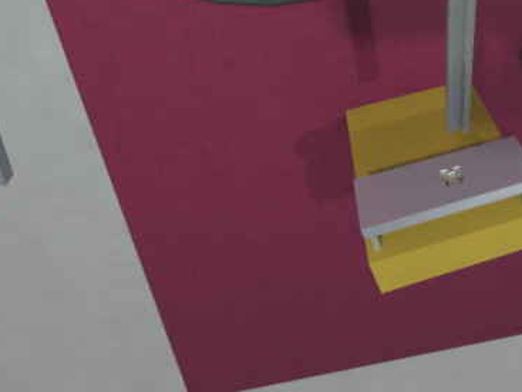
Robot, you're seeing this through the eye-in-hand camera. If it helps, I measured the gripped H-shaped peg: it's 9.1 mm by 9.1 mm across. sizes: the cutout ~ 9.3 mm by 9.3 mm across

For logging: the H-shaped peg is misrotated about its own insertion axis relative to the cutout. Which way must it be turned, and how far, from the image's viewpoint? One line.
counterclockwise 11 degrees
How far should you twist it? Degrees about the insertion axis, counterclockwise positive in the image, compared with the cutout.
+11
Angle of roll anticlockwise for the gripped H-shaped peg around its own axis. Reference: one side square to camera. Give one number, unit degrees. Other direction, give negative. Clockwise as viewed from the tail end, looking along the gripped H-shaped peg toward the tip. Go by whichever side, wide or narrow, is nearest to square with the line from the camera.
8
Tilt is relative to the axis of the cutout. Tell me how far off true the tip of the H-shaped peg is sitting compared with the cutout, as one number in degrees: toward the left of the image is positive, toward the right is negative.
6°
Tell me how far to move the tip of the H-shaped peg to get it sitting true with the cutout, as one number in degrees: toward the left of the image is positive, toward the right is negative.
-6°
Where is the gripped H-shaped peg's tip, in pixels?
(456, 125)
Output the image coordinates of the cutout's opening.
(452, 176)
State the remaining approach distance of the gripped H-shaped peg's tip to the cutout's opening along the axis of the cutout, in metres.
0.0323 m
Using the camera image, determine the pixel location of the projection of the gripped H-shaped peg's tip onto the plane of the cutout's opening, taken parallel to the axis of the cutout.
(461, 173)
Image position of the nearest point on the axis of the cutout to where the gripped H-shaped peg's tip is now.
(446, 129)
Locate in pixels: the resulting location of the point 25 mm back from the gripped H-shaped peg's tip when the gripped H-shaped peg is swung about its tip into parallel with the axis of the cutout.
(451, 80)
